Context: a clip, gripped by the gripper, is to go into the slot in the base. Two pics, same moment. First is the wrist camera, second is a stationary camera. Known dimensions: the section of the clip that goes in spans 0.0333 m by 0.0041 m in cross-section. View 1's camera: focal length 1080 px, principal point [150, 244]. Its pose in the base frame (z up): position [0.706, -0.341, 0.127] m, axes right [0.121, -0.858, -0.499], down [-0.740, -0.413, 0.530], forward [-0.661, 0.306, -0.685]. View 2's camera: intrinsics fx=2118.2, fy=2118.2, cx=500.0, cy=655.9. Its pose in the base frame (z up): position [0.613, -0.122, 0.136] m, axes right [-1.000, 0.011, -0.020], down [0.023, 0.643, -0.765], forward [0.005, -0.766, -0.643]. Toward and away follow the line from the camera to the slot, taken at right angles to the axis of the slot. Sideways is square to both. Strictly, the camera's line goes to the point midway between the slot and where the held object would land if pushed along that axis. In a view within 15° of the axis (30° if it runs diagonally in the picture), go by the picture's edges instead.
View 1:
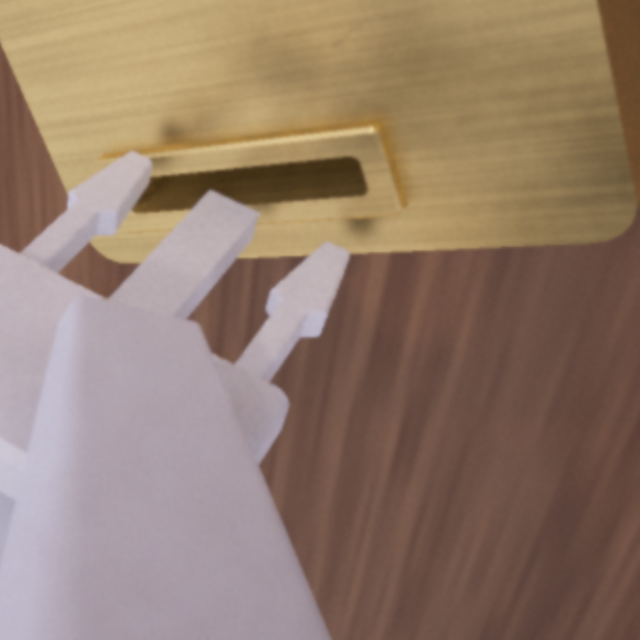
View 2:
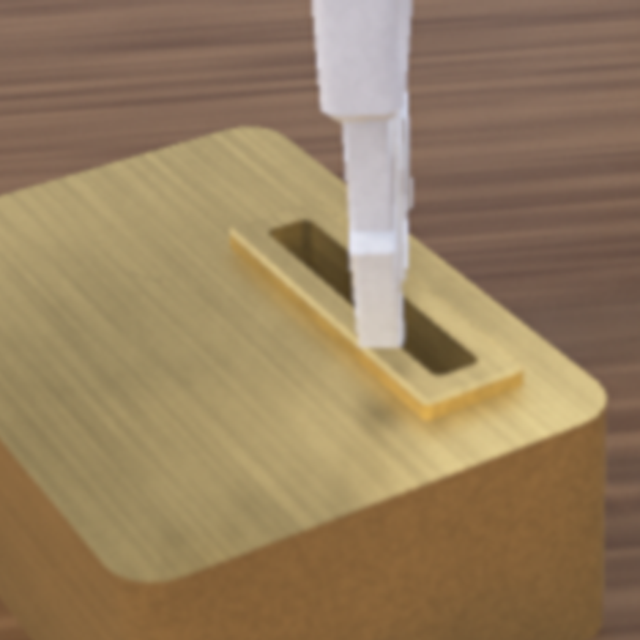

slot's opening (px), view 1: [235, 187]
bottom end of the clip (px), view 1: [233, 212]
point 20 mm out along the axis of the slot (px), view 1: [153, 278]
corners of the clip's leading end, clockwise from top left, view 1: [129, 149], [350, 252], [341, 277], [125, 175]
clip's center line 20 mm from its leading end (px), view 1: [150, 306]
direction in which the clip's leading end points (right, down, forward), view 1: [0.50, -0.53, 0.69]
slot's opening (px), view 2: [368, 293]
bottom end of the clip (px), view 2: [386, 267]
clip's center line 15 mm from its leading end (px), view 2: [377, 127]
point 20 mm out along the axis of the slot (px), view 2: [355, 105]
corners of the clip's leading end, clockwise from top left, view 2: [372, 195], [412, 195], [402, 347], [358, 348]
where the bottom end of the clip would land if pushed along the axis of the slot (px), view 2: [387, 286]
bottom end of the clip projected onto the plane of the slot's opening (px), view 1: [241, 203]
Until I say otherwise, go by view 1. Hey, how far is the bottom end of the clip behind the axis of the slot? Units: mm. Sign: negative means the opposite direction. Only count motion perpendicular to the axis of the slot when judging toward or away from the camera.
1.3
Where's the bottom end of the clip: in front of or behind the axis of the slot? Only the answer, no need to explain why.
behind
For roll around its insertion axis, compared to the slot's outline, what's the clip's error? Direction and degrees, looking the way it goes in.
Clockwise 33°
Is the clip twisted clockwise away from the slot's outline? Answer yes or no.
Yes
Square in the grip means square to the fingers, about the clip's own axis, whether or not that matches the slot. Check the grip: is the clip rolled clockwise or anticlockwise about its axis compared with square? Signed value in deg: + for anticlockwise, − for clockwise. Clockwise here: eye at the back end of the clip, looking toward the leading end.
18
